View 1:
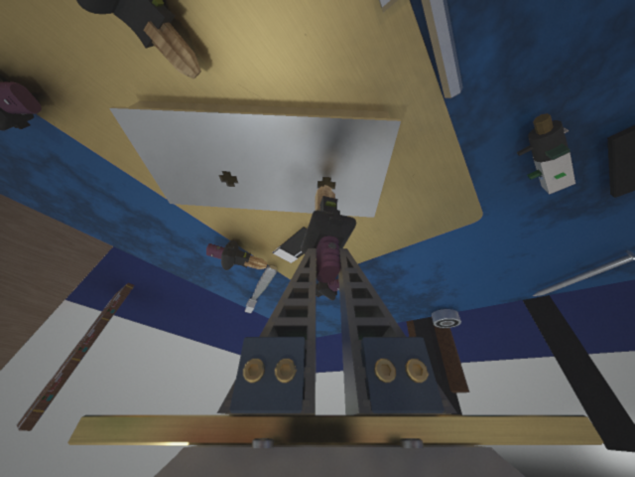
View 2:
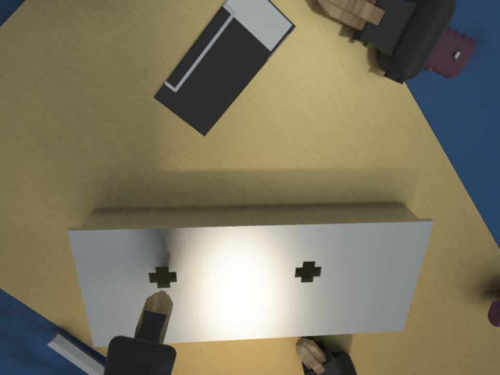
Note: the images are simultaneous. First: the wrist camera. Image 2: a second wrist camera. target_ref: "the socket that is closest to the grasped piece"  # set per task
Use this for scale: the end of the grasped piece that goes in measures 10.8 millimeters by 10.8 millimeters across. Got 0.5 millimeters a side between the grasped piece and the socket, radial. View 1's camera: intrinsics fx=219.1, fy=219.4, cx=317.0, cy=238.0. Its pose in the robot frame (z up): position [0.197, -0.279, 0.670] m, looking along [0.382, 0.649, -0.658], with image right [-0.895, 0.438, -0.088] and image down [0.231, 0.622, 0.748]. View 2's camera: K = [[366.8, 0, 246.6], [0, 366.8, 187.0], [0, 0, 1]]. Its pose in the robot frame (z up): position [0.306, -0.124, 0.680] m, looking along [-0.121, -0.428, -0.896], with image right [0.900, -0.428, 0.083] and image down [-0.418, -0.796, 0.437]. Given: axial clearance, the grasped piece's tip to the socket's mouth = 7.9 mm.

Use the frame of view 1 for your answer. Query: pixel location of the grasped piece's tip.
(324, 188)
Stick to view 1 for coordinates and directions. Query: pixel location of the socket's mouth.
(326, 185)
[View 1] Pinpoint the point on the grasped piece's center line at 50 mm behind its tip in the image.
(327, 256)
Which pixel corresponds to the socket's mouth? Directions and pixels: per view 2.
(162, 277)
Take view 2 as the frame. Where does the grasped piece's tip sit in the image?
(162, 295)
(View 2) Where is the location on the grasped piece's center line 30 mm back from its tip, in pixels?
(143, 355)
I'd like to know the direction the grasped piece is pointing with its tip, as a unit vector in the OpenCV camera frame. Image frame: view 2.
[0.00, -0.42, 0.91]
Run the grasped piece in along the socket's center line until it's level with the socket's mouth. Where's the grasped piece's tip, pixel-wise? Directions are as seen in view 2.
(164, 282)
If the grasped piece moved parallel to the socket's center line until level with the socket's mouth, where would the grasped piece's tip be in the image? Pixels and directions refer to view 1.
(325, 181)
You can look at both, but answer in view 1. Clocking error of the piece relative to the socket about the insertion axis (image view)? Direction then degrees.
CW 15 deg
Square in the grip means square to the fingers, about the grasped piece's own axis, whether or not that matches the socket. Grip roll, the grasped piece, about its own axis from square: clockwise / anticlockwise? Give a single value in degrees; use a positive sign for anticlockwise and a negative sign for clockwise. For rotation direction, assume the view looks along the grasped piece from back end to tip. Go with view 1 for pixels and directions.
-15
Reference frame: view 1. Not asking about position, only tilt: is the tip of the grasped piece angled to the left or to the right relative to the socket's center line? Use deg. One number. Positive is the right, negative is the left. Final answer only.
-5
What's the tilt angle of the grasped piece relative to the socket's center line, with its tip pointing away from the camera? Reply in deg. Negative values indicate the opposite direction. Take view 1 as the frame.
-1
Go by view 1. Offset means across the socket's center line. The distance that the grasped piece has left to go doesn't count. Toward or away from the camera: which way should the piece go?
Away from the camera
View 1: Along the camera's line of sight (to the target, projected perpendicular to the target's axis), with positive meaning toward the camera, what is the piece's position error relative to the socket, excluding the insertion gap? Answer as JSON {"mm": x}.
{"mm": 2.8}
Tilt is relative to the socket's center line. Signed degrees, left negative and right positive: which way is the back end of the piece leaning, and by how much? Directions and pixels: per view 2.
-5°
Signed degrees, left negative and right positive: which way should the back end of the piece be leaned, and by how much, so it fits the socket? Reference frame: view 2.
+5°
